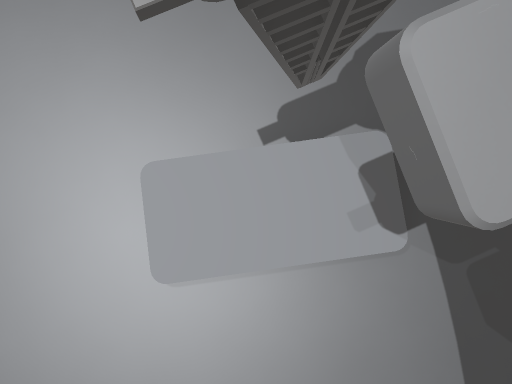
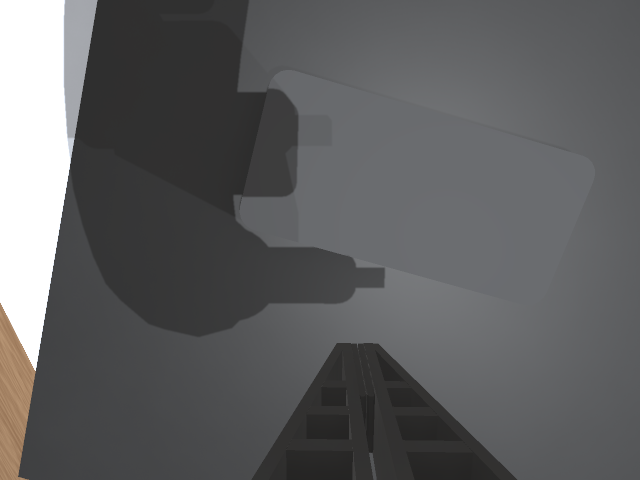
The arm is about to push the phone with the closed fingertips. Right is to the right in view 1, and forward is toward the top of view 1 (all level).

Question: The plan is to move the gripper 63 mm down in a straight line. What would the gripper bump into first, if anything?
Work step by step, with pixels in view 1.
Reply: Path of the gripper's tip: (302, 69) to (291, 109)
Height above the table: 86 mm to 24 mm
Nothing is in the way.
Answer: Nothing
